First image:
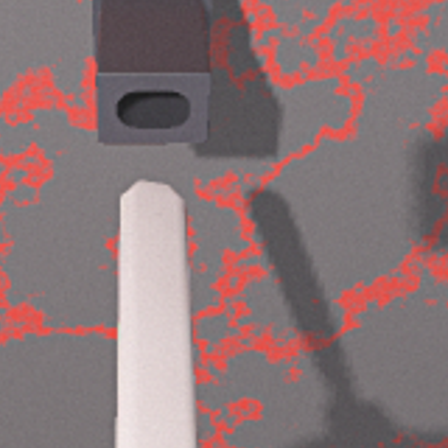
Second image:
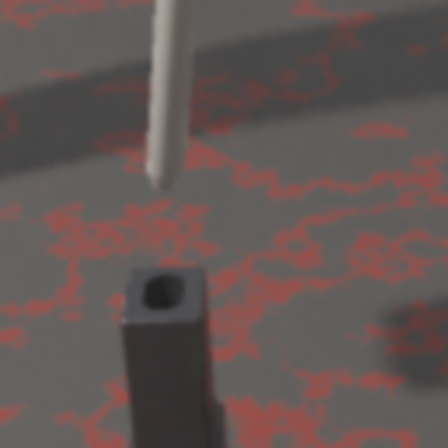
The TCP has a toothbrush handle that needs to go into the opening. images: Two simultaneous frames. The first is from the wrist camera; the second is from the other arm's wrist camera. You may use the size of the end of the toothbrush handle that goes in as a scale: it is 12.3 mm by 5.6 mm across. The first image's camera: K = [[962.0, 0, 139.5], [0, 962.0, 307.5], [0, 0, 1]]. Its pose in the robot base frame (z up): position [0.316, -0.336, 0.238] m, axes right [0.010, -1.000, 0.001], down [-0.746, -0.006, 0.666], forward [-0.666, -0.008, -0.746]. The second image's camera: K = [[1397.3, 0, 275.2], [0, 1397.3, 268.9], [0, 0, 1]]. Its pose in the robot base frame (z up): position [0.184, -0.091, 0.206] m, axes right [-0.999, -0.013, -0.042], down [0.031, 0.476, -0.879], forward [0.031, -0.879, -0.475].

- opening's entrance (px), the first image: (153, 110)
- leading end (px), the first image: (153, 189)
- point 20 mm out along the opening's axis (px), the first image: (154, 165)
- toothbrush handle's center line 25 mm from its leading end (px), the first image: (155, 290)
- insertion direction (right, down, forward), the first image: [0.00, -0.67, 0.75]
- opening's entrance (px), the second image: (164, 292)
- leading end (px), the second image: (165, 184)
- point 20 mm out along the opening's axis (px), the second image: (155, 204)
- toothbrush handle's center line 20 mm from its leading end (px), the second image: (171, 88)
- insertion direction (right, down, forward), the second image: [0.04, 0.88, 0.47]
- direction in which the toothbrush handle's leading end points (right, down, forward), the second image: [-0.09, 0.88, 0.47]
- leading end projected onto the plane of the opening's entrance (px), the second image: (175, 292)
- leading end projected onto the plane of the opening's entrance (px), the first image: (151, 120)

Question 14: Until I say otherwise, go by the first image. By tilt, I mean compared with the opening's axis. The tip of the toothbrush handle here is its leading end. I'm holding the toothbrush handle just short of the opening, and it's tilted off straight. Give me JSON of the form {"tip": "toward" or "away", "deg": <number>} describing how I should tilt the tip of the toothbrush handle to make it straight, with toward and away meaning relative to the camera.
{"tip": "away", "deg": 8}

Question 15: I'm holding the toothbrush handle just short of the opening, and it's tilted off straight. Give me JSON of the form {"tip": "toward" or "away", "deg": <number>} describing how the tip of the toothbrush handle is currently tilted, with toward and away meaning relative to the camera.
{"tip": "toward", "deg": 8}

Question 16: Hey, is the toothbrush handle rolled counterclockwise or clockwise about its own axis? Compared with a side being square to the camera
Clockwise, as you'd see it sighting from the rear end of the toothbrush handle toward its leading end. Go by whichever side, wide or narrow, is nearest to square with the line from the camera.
clockwise

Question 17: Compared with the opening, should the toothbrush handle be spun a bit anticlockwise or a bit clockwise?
anticlockwise

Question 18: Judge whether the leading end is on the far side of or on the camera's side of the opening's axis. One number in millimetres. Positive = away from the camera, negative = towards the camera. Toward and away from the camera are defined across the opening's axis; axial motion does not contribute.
2.4
